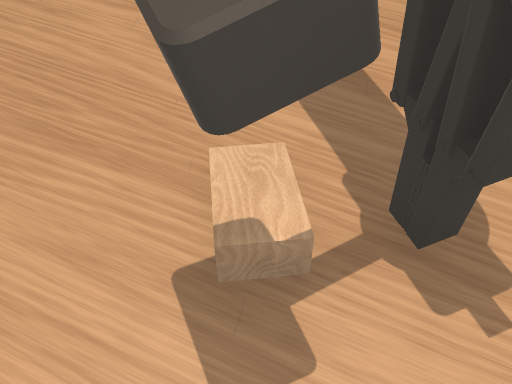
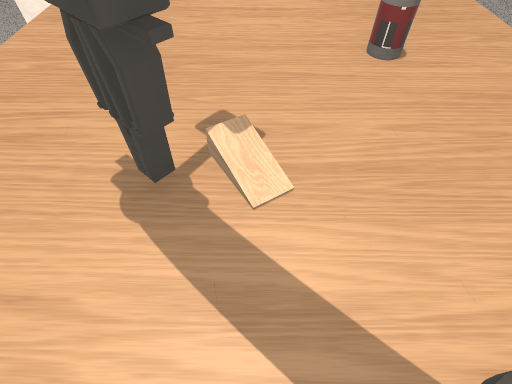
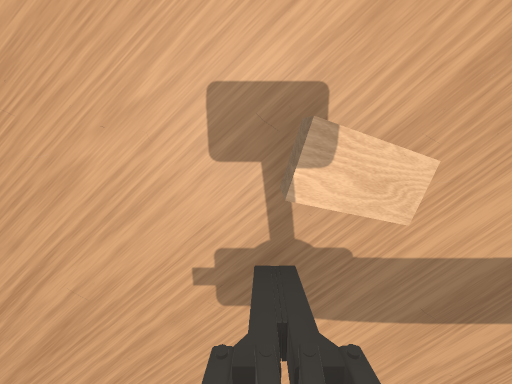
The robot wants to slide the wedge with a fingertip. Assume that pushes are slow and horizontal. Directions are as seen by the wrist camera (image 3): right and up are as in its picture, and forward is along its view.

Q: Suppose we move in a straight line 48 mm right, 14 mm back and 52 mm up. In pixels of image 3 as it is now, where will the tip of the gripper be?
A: (368, 191)

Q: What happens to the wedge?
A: It slides, and turns counterclockwise by about 20° (seen from above).

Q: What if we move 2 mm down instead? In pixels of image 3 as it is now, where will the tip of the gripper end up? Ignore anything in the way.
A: (274, 284)
